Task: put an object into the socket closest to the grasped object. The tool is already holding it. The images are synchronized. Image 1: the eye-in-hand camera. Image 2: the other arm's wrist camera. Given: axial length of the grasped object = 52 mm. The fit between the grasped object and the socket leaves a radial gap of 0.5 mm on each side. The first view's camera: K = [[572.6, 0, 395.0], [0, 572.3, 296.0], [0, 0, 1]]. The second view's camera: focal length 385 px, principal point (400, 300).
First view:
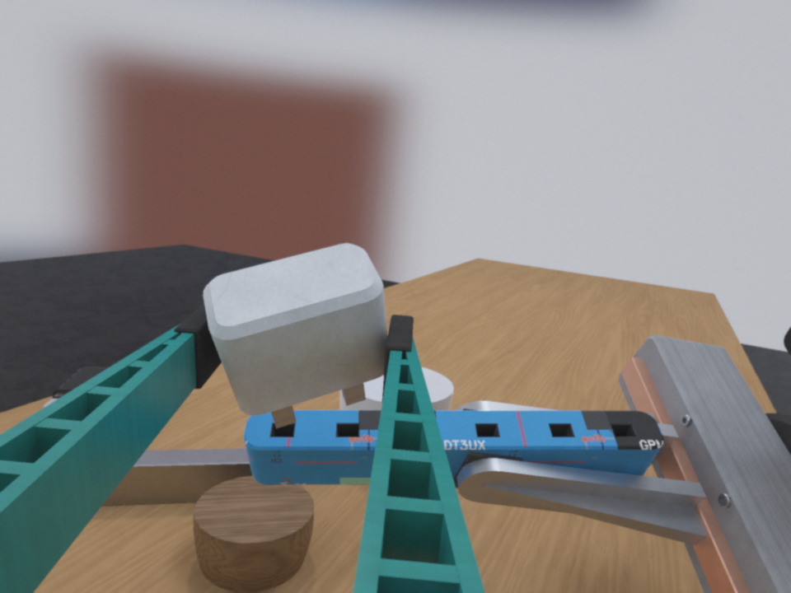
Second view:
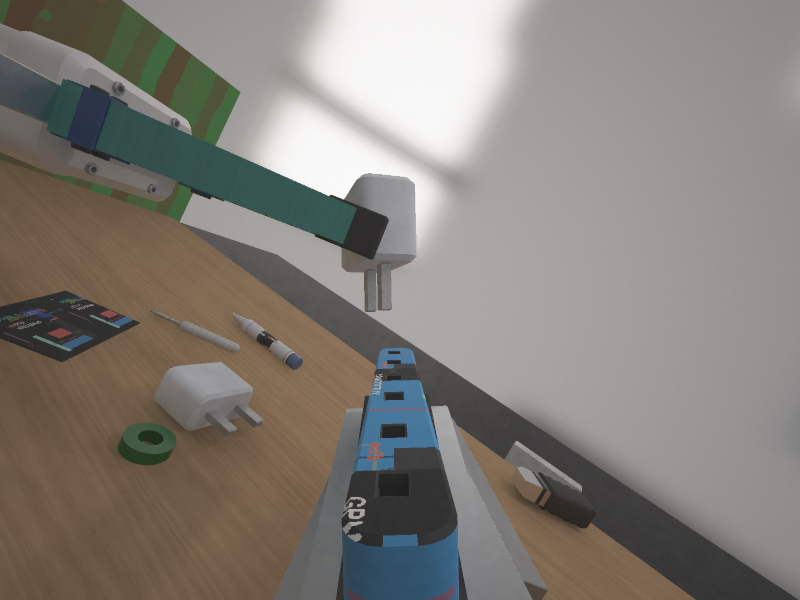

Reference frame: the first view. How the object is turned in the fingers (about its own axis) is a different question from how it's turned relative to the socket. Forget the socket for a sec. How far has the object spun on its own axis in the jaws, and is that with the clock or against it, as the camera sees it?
25 degrees against the clock
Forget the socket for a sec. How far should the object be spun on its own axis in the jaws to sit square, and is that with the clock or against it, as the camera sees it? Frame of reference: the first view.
25 degrees with the clock
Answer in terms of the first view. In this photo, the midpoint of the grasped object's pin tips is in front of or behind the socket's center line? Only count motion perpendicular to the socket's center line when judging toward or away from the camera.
In front
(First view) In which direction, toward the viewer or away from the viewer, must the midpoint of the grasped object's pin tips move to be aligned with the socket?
Away
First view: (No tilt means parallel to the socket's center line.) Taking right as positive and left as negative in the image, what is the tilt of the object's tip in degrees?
5°
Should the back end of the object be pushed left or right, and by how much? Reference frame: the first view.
Right, 5°
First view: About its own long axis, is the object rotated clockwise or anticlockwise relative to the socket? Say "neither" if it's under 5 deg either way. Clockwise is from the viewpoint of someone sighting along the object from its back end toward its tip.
Anticlockwise
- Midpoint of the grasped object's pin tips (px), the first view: (320, 409)
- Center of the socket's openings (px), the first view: (315, 430)
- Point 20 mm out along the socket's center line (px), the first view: (312, 393)
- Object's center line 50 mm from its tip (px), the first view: (292, 288)
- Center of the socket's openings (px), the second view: (394, 356)
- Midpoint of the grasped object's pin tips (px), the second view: (377, 311)
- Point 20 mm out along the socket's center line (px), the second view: (392, 311)
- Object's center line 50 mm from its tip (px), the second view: (375, 195)
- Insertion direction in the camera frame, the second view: [0.02, 1.00, 0.04]
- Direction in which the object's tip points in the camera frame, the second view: [0.02, 1.00, -0.05]
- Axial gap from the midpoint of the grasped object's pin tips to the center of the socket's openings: 0.0204 m
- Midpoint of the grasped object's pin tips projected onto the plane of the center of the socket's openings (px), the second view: (378, 358)
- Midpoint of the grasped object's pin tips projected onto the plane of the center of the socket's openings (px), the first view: (323, 447)
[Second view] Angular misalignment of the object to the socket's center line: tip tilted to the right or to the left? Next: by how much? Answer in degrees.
0 deg
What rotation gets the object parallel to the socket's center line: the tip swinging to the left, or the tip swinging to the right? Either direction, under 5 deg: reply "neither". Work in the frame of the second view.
neither
